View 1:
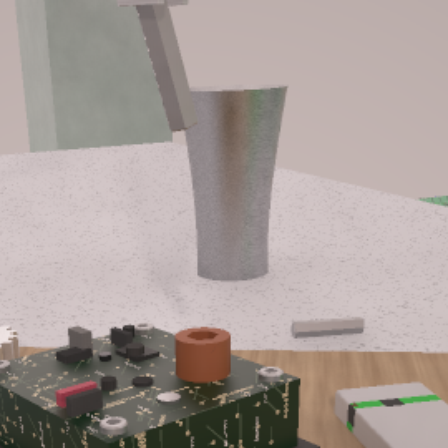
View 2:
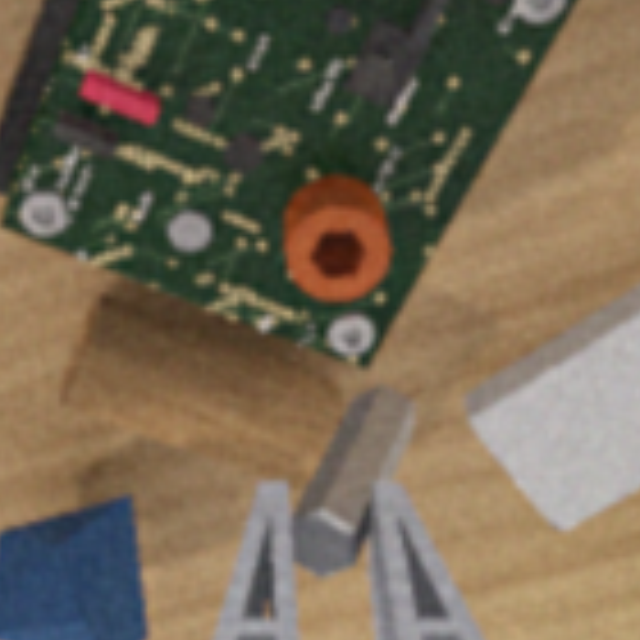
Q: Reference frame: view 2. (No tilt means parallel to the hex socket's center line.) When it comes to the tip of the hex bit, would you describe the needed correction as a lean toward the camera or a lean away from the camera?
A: Toward
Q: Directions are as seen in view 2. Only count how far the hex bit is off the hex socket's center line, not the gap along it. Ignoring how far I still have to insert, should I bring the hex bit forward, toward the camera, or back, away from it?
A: I should bring it back.
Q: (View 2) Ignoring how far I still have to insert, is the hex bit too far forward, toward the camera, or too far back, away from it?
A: It's too far forward.
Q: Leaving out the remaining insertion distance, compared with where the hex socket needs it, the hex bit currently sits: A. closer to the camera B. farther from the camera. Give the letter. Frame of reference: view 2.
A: A
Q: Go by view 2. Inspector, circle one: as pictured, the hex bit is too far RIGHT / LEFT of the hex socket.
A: Right
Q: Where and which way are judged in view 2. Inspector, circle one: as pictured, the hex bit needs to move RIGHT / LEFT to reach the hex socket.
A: Left
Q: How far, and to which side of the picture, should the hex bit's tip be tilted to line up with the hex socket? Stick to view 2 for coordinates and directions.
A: 14° to the left
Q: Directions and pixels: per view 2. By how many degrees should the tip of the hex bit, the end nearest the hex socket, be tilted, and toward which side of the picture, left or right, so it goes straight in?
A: 14° to the left
